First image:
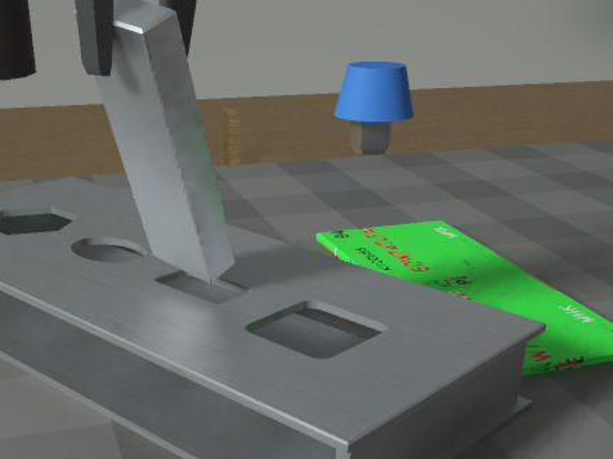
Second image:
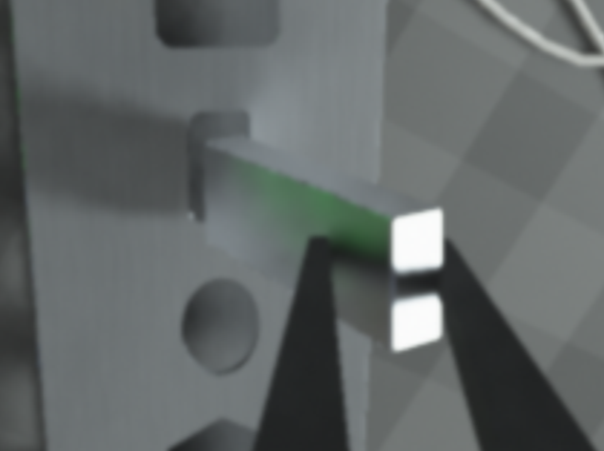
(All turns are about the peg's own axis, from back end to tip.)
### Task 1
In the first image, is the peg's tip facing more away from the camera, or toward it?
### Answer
away
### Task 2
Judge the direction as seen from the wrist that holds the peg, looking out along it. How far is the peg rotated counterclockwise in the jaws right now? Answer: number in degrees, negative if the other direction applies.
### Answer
3
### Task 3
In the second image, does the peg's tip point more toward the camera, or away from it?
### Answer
away
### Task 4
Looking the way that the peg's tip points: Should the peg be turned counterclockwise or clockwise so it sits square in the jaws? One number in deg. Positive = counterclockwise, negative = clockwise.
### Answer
-3
